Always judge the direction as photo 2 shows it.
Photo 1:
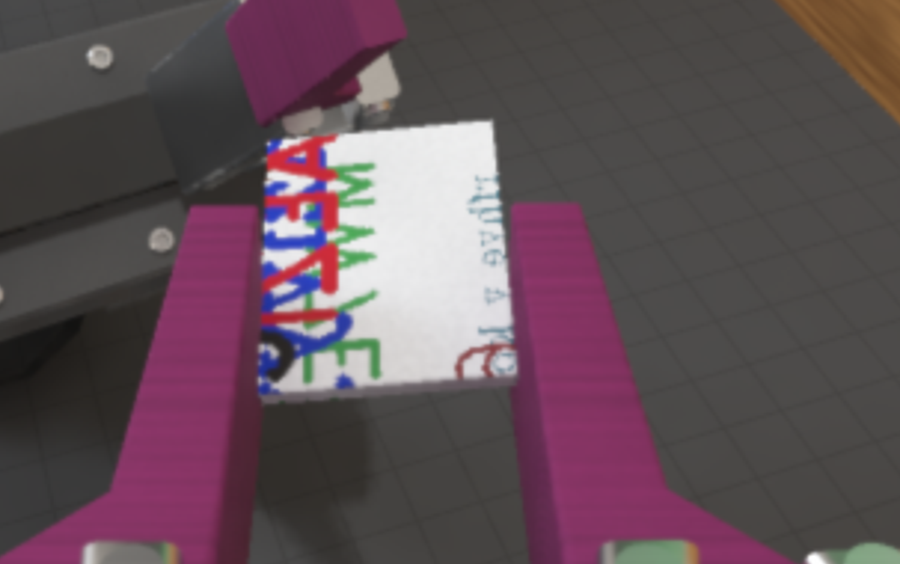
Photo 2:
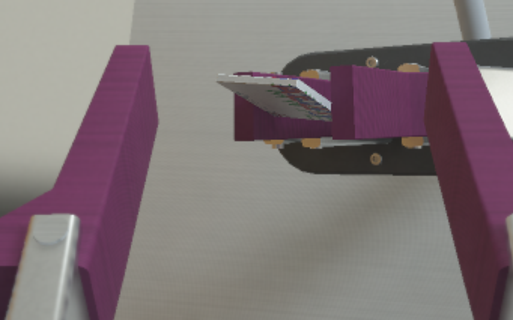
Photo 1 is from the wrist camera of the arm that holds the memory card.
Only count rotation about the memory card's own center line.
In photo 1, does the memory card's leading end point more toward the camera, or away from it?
away
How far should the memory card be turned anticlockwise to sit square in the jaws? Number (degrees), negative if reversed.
6
